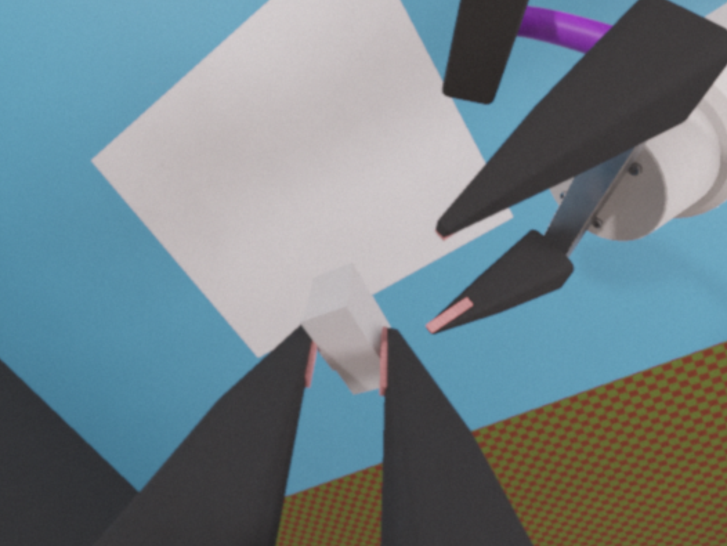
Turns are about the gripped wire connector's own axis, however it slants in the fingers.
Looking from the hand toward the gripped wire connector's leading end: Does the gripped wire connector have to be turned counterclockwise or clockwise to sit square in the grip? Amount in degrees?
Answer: 31° clockwise
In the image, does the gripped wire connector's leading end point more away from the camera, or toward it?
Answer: away
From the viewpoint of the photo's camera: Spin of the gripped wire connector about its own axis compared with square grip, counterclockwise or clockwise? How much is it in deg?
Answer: 31° counterclockwise
